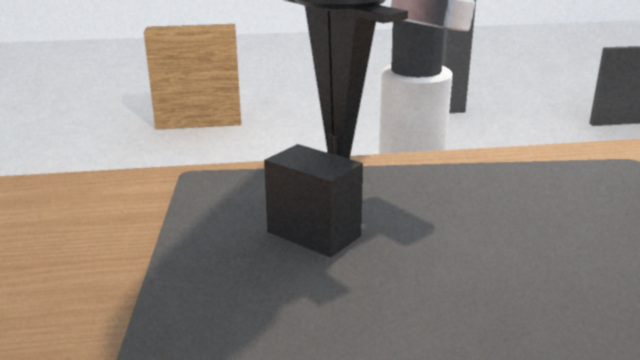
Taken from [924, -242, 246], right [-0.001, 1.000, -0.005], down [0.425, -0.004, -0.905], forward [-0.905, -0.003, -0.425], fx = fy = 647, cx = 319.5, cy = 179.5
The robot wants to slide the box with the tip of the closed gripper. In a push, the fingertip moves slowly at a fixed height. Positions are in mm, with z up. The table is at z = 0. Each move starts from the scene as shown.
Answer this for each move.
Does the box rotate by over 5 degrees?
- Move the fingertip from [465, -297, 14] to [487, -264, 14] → No.
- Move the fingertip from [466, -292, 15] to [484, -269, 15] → No.
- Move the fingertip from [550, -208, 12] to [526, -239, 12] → Yes.
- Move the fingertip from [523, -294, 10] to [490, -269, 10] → Yes.
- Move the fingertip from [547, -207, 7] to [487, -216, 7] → Yes.
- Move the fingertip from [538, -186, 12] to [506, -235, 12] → No.
